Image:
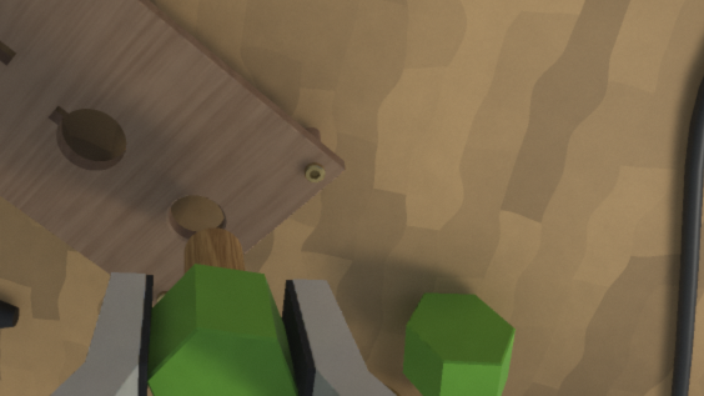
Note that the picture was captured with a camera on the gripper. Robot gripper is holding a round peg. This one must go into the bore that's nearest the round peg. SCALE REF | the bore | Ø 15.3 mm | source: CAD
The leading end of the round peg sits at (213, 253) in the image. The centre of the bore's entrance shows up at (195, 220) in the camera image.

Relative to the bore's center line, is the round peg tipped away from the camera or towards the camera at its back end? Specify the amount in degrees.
8° towards

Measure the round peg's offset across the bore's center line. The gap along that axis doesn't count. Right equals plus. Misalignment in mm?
5.9 mm

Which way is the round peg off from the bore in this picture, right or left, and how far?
Right, 5.9 mm

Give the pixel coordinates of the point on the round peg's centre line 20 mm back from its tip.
(217, 305)

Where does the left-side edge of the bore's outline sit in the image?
(168, 215)

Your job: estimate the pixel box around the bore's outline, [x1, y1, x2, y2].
[168, 196, 223, 242]

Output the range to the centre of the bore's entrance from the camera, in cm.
18.1 cm

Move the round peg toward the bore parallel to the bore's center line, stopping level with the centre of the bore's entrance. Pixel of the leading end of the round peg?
(217, 222)

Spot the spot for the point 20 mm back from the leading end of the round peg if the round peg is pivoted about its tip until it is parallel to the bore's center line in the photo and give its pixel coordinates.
(204, 314)

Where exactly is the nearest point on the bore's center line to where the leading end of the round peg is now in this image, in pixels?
(190, 251)
